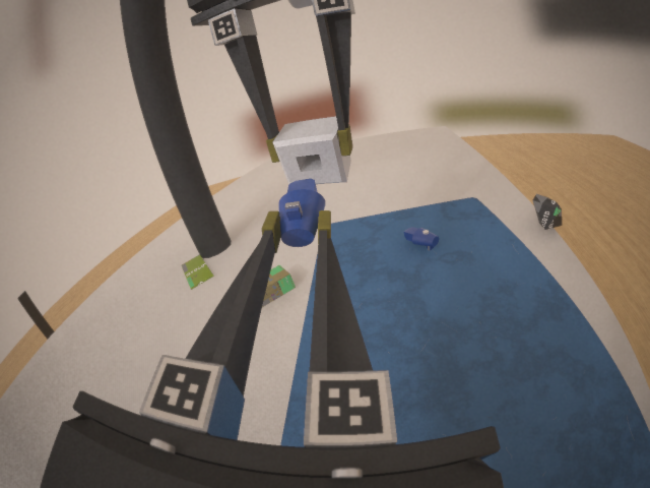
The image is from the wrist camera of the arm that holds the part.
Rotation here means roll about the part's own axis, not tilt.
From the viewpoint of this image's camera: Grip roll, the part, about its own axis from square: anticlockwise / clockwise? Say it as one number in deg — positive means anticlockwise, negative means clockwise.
+9
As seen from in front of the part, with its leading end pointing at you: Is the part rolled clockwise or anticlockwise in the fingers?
Clockwise
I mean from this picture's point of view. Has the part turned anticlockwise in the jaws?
Yes
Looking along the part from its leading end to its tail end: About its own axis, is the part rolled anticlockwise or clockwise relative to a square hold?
Clockwise
